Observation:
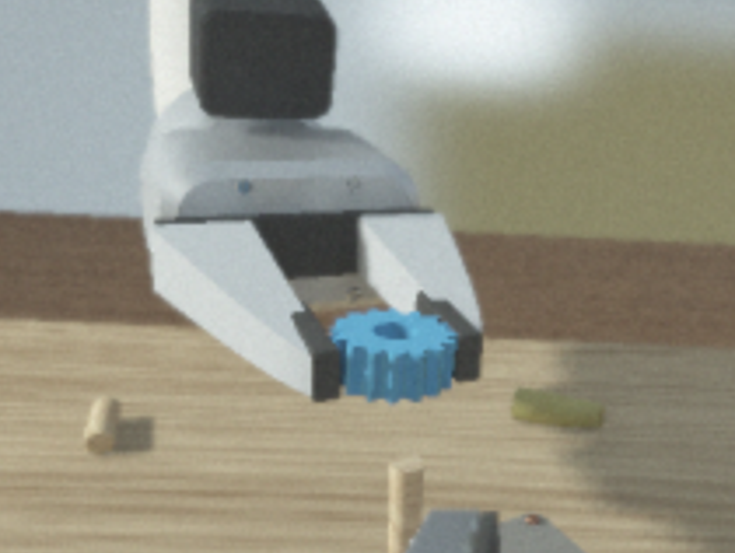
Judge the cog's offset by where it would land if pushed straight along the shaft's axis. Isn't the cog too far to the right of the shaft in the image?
No
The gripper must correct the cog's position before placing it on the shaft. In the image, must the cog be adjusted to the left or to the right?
To the right
